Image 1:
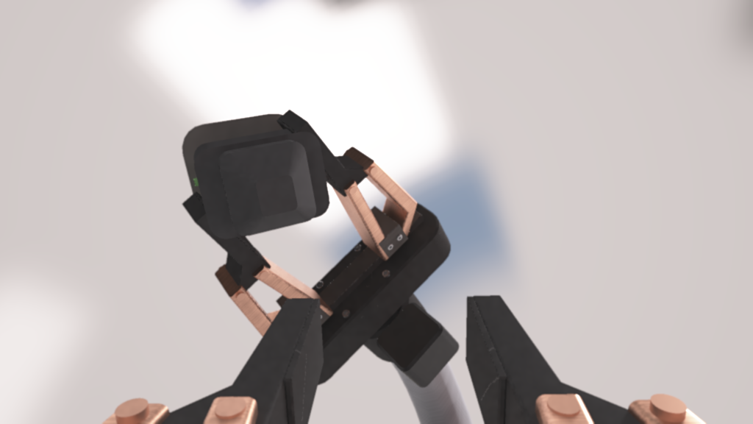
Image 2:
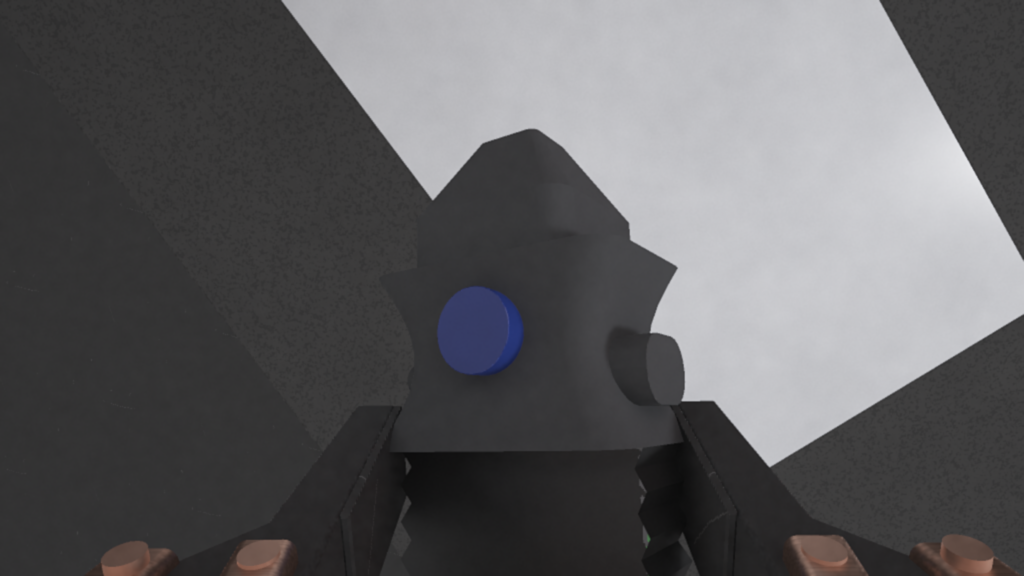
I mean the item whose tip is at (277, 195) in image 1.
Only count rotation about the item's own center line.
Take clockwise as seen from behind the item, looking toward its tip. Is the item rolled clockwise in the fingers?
No
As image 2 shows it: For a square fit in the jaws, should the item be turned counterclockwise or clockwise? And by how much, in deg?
Clockwise, 31 degrees
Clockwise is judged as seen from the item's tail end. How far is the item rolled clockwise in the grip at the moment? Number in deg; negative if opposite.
-31
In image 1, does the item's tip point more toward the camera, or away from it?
Toward
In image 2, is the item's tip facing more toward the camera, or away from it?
Away
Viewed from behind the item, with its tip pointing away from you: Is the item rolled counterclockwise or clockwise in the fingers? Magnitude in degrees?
Counterclockwise, 31 degrees
